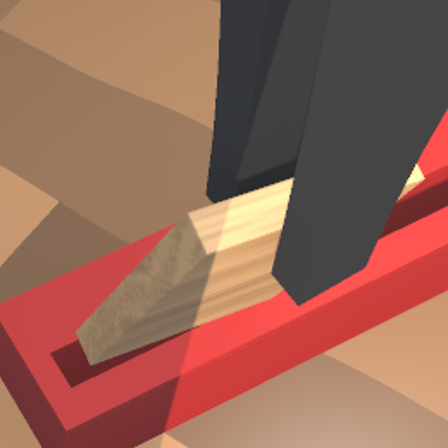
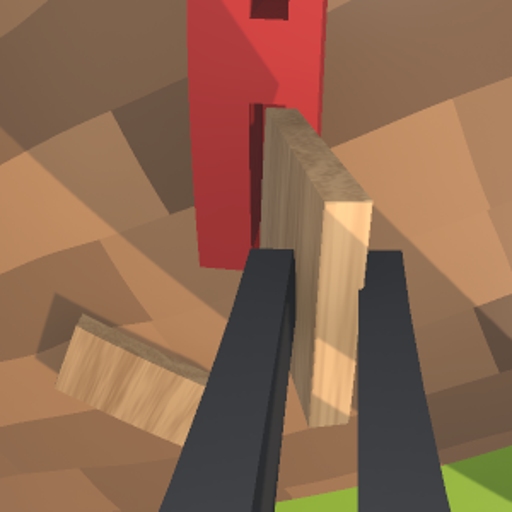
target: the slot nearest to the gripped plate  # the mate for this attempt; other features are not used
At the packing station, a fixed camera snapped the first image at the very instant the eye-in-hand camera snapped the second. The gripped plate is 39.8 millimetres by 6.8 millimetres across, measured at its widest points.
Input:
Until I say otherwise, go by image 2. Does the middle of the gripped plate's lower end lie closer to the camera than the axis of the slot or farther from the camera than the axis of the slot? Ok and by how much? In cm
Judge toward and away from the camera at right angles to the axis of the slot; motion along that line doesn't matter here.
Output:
Closer, 0.2 cm
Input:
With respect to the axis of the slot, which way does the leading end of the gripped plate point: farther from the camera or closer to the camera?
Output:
Farther
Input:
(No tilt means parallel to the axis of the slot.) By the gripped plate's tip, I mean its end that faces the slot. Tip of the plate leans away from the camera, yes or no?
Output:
Yes
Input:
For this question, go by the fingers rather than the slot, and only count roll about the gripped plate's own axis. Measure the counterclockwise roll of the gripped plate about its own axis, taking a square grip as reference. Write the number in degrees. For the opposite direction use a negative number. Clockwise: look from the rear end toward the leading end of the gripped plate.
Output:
-5
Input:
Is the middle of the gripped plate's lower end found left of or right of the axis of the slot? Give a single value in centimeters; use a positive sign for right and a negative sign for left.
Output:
0.3
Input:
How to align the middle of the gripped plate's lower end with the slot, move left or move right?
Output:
Left
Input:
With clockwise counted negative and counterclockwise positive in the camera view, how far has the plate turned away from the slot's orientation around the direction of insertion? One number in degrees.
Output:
-3°
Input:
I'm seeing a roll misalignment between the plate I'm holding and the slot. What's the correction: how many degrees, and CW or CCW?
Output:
3° CCW
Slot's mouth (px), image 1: (155, 324)
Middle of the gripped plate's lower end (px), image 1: (175, 315)
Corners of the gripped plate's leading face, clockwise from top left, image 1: (74, 332), (256, 267), (271, 298), (90, 366)
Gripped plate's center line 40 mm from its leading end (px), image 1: (267, 232)
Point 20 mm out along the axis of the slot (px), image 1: (165, 269)
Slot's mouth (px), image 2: (267, 185)
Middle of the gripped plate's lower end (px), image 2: (276, 193)
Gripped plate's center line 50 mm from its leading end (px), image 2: (330, 310)
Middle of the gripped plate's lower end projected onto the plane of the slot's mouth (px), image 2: (279, 179)
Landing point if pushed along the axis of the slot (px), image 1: (172, 333)
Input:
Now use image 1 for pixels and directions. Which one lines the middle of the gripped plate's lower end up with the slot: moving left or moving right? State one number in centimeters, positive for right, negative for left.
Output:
-0.3
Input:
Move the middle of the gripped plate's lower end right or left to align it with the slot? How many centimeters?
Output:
Left, 0.3 cm
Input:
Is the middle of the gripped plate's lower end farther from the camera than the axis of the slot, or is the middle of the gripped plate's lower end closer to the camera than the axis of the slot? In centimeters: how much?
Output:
Closer, 0.1 cm
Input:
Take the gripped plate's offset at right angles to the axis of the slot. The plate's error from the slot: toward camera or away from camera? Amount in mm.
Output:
Toward camera, 1 mm.
